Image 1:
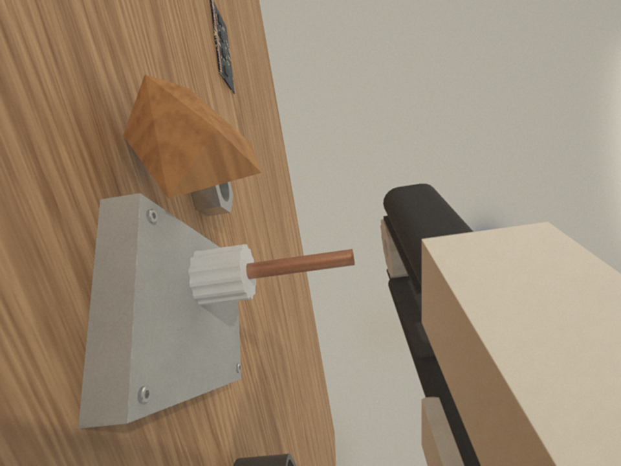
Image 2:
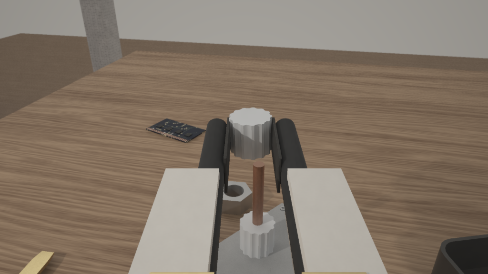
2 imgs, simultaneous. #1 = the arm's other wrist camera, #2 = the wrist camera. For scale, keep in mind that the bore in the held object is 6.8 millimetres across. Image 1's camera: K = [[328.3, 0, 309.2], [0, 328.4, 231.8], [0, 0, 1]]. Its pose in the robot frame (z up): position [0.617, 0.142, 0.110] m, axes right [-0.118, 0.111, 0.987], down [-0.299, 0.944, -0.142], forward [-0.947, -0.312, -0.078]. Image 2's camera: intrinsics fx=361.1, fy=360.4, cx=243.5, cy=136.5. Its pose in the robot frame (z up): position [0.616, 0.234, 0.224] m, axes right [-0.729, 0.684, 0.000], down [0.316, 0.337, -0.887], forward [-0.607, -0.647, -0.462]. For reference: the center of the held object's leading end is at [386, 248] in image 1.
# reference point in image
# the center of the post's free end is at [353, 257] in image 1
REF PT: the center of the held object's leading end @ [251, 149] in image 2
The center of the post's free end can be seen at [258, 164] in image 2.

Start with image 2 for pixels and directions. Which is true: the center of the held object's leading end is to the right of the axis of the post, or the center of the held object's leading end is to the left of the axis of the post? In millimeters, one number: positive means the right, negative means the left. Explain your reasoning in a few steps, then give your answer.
Leading end at [251, 149], post at [258, 164]
Gap along the axis ≈ 12.1 mm
Pushed straight on, it lands at [250, 167]
Its miss has a component of 7.9 px to the left
Scale that way ≈ 1.78 px/mm
Offset = 7.9 / 1.78 = 4.4 mm
So: -4.4

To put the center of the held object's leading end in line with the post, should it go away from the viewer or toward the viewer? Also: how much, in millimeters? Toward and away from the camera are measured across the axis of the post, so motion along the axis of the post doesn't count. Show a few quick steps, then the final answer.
Image 2: leading end at [251, 149], post at [258, 164]
Image 1: leading end at [386, 248], post at [353, 257]
Let g be the gap along the axis, d the offset away from image 2's camera, and s the offset to the right in image 2
s ≈ -4.5 mm
In image 2 it looks 8.1 mm out along the axis: 0.85 g + 0.53 d + 0.01 s = 8.1
In image 1 it looks 12.4 mm out along the axis: 1.0 g - 0.04 d - 0.02 s = 12.4
Solving: g = 12.1 mm, d = -4.1 mm
So: 4.1 mm away

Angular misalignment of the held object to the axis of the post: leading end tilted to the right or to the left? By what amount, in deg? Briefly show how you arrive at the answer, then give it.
Leading end at [251, 149]
10 mm back along its center line: [250, 132]
If it were straight, that would be at [251, 132]
The difference has a component of 0.5 px to the left
At about 1.89 px/mm, that's 0.5 / 1.89 = 0.3 mm
Its back end leans asin(0.3 / 10) = 2° that way, so its leading end points to the right
So: 2° right

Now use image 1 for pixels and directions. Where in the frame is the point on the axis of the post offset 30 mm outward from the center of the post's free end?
[431, 246]

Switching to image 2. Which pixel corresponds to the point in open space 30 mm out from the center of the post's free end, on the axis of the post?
[259, 116]

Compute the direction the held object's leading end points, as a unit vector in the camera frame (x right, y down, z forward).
[0.03, 0.88, 0.47]

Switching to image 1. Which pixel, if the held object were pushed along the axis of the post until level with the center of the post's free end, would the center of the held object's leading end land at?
[353, 252]

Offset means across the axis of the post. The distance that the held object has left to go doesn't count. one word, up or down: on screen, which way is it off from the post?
up
